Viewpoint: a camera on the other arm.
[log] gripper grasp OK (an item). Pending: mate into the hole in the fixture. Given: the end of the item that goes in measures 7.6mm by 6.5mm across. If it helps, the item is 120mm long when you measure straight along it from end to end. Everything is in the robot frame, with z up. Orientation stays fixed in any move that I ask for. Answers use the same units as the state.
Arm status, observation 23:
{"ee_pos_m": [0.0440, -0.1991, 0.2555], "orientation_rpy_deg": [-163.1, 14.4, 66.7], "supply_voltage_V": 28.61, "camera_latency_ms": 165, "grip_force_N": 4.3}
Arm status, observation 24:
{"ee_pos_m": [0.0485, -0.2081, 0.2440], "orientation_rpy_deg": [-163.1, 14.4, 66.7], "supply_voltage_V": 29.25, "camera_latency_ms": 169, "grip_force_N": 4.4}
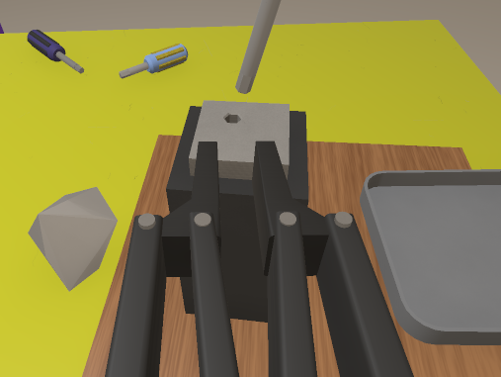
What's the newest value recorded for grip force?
4.4 N
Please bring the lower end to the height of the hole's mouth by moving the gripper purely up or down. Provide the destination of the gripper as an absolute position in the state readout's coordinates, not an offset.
[0.0485, -0.2081, 0.2270]
